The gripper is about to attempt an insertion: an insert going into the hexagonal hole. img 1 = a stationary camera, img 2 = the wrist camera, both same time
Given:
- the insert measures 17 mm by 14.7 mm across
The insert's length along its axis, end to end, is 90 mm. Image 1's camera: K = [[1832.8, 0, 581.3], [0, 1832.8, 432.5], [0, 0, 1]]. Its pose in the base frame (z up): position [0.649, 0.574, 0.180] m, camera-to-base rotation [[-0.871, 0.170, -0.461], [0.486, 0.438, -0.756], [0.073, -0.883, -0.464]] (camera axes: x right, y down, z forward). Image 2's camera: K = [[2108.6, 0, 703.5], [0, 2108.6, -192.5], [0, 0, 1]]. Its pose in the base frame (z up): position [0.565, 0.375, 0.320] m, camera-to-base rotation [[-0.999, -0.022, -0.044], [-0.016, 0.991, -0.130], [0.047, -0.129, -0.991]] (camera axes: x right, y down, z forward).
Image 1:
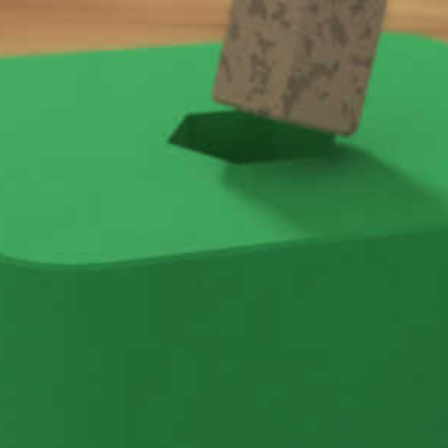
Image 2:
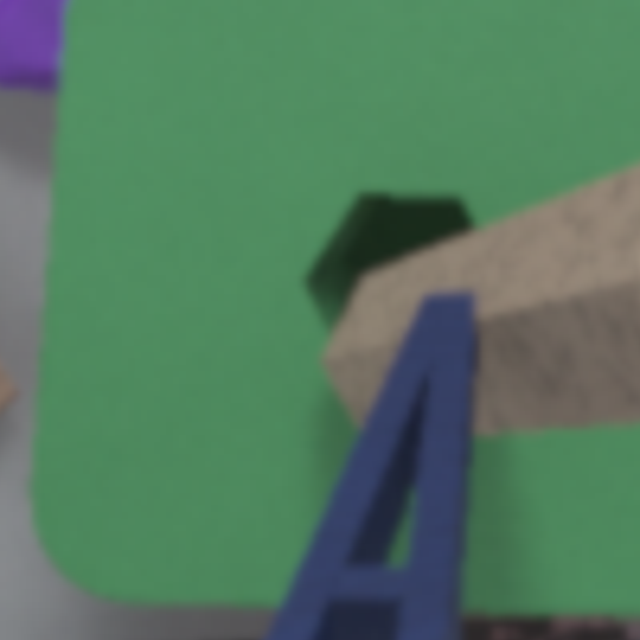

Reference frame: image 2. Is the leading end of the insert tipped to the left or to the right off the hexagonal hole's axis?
left
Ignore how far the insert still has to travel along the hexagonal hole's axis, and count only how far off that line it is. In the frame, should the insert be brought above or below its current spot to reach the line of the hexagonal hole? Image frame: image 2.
Above
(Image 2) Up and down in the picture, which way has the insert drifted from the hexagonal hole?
Down
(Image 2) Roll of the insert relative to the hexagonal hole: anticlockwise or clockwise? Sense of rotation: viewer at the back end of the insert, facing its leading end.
anticlockwise
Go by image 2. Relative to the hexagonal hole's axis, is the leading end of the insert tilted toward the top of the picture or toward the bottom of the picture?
down
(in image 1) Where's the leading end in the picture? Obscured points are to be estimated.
[284, 119]
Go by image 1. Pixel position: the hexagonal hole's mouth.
[255, 134]
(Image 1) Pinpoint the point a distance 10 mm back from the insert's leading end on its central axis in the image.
[306, 23]
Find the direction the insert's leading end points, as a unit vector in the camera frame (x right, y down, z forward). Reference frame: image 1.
[-0.25, 0.95, 0.16]
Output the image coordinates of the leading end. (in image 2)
[410, 356]
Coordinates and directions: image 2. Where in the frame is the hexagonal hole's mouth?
[405, 284]
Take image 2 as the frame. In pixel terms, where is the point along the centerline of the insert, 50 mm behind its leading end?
[569, 320]
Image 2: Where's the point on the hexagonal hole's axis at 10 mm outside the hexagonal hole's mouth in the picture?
[395, 295]
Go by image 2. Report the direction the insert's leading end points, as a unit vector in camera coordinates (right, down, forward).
[-0.35, 0.28, 0.89]
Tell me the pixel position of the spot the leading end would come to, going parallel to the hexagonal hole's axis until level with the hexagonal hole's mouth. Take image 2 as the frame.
[413, 351]
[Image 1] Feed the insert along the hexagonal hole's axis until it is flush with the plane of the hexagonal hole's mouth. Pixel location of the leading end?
[284, 152]
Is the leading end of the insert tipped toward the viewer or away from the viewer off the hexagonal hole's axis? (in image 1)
toward
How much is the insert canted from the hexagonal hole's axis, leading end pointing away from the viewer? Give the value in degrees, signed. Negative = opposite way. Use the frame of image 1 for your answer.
-16
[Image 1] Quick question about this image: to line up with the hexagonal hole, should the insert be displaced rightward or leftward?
It should be displaced leftward.
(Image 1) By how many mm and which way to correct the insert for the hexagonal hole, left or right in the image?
3 mm left
